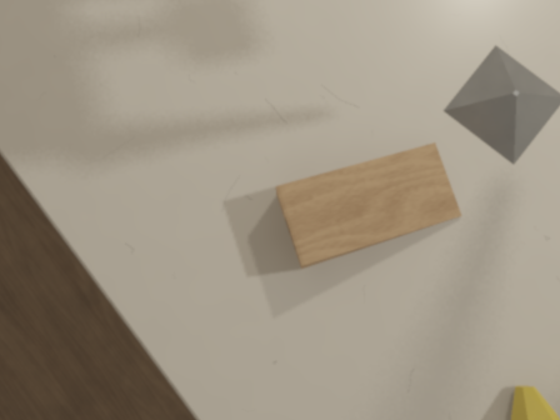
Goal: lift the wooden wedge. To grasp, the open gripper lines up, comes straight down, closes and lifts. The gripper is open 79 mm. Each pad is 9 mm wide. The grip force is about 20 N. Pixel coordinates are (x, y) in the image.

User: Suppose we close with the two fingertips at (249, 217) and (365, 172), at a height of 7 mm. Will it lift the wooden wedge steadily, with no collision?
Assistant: No
